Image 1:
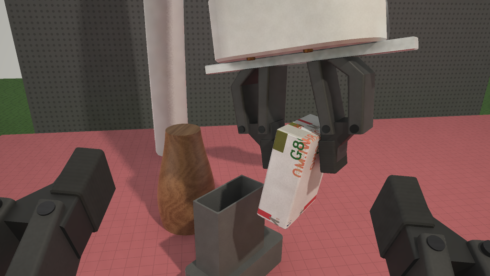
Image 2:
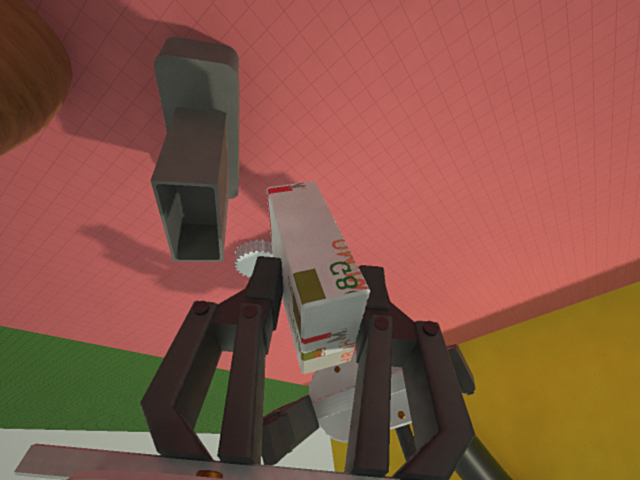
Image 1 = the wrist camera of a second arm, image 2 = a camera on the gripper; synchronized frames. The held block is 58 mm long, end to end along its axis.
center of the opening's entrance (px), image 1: (231, 192)
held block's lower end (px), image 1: (287, 207)
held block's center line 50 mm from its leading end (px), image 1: (306, 137)
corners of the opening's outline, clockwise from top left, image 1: (195, 200), (241, 175), (263, 184), (217, 212)
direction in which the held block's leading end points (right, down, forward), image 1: [-0.18, 0.91, 0.38]
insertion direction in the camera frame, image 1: [-0.01, 0.93, 0.37]
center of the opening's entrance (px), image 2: (192, 227)
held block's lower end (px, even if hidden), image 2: (292, 226)
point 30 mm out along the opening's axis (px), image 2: (182, 284)
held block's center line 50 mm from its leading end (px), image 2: (324, 319)
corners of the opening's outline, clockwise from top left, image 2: (155, 183), (214, 187), (220, 260), (175, 259)
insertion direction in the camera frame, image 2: [-0.13, -0.76, 0.64]
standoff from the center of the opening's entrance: 3 mm
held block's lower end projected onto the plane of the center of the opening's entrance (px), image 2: (291, 220)
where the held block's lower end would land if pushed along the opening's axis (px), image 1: (287, 211)
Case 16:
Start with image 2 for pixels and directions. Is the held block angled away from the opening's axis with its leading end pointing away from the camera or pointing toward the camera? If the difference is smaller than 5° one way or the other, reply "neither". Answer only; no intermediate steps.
away
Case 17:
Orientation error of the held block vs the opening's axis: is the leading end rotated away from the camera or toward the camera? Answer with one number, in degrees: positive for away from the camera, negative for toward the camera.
6
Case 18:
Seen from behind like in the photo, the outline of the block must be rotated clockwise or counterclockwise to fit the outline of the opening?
clockwise
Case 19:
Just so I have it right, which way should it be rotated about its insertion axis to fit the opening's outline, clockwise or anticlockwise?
Clockwise
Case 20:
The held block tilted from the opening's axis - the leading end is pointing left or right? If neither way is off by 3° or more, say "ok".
left
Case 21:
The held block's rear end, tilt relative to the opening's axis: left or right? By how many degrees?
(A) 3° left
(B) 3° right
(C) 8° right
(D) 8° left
C
